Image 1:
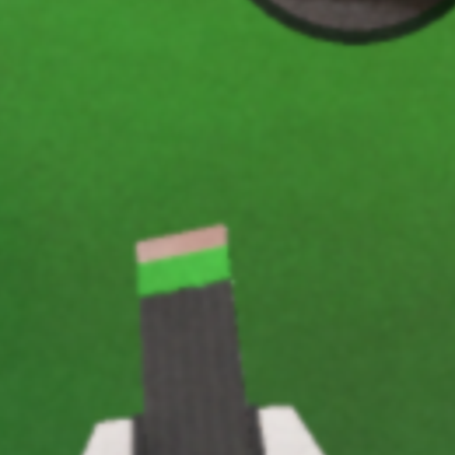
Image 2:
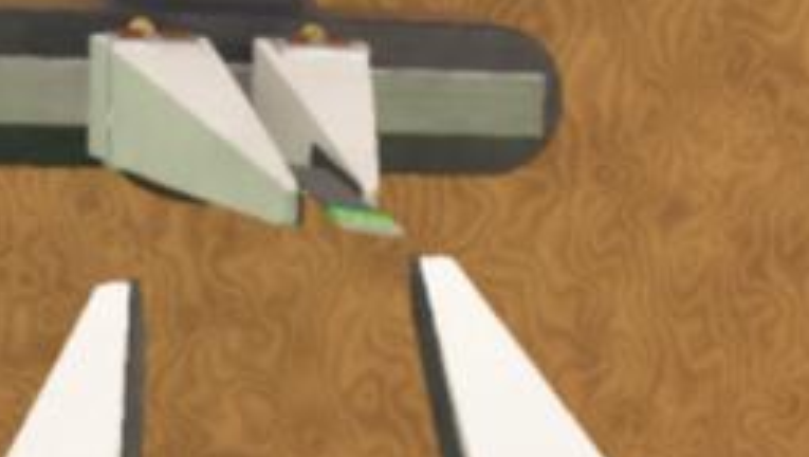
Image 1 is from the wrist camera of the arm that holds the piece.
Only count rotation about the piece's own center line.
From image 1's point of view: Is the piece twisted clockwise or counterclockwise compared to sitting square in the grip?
counterclockwise
